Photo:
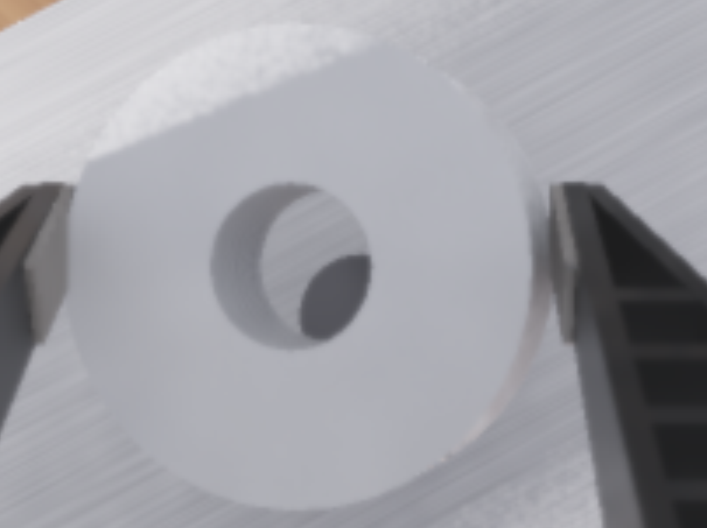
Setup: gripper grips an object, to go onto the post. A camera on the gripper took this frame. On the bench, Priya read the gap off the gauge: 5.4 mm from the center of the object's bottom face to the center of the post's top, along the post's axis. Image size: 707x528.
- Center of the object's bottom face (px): (334, 265)
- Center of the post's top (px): (360, 315)
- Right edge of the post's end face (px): (421, 315)
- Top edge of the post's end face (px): (360, 254)
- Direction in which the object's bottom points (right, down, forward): [0.21, 0.00, 0.98]
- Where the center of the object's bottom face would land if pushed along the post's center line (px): (336, 270)
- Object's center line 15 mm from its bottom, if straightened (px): (326, 252)
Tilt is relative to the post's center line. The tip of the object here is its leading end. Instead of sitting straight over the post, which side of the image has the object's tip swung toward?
Right
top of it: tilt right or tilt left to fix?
right
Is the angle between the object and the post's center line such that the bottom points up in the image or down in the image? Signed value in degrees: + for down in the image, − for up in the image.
-5
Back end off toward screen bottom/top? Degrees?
Toward screen bottom, 5°
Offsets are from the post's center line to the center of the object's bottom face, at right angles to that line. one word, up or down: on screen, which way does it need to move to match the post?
down
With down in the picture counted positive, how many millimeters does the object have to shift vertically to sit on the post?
5 mm
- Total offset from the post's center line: 5 mm
